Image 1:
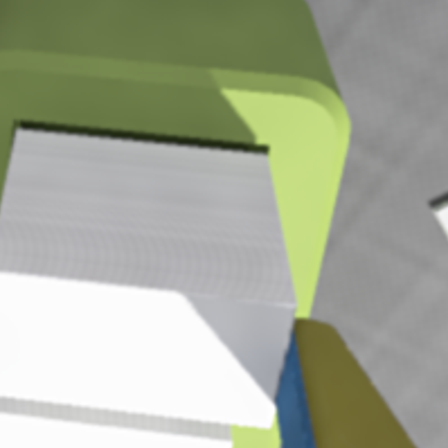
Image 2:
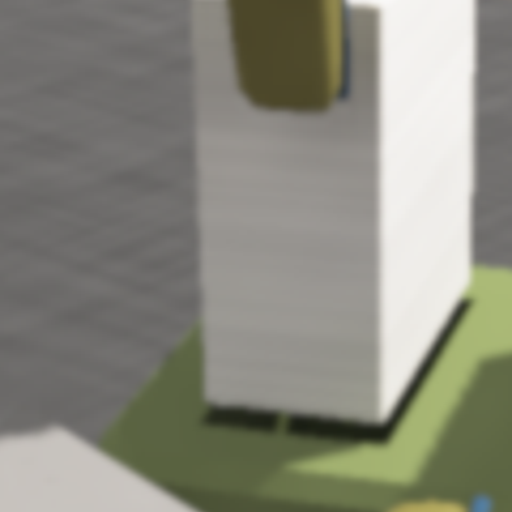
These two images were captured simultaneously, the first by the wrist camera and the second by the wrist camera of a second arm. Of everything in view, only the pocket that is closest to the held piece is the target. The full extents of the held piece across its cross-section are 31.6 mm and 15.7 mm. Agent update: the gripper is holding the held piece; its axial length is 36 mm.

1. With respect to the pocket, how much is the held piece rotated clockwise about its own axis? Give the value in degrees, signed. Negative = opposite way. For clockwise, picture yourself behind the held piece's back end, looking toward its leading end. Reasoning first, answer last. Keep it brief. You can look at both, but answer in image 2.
Across its leading end, its midline runs from (261, 332) to (428, 350)
Matched to the pocket, that would run from (261, 332) to (428, 350)
So it's rolled about 0°
Final answer: 0
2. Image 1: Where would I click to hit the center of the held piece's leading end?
(133, 196)
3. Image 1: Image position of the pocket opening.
(132, 190)
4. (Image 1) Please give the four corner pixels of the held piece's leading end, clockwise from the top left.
(17, 128), (267, 154), (246, 261), (8, 235)
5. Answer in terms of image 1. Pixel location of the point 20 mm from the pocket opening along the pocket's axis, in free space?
(131, 266)
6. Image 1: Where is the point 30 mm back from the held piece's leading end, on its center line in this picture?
(131, 319)
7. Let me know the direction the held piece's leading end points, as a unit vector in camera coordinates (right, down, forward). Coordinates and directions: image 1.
[0.13, -0.48, 0.86]
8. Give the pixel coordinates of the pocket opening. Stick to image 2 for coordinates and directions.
(344, 358)
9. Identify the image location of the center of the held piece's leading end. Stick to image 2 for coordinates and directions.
(344, 341)
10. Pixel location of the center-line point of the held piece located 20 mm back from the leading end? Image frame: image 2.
(342, 130)
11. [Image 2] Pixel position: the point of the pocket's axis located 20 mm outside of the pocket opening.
(342, 149)
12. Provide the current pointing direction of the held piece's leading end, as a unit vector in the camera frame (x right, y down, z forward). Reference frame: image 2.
[0.01, 0.90, 0.44]
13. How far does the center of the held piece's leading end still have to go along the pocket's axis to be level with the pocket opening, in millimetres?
1.7 mm
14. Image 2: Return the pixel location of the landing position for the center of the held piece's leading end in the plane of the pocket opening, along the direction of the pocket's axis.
(344, 357)
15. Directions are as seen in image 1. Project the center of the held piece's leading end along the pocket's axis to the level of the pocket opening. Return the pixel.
(133, 190)
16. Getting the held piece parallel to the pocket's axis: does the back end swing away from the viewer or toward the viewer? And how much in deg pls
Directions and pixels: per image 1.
0 deg
